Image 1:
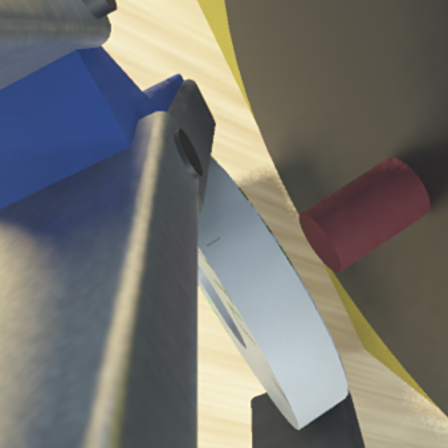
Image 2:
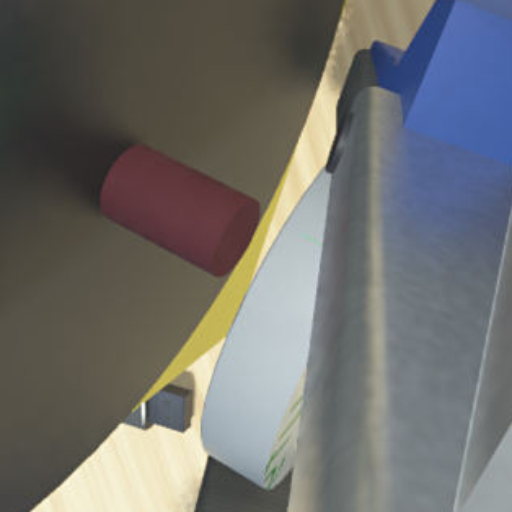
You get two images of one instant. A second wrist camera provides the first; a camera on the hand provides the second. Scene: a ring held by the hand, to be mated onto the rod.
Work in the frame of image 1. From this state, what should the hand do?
It's lined up and straight, so guide it straight on.
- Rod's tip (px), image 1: [319, 242]
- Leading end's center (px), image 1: [259, 268]
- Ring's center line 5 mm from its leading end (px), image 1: [233, 284]
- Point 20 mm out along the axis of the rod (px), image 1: [221, 306]
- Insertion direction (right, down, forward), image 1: [0.84, -0.52, 0.16]
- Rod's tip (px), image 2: [237, 238]
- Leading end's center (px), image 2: [303, 289]
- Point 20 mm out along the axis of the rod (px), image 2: [364, 304]
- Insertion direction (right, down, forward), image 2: [-0.87, -0.43, 0.23]
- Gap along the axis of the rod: 1.14 cm
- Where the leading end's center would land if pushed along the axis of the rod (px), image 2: [232, 252]
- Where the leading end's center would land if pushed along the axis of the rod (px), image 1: [314, 232]
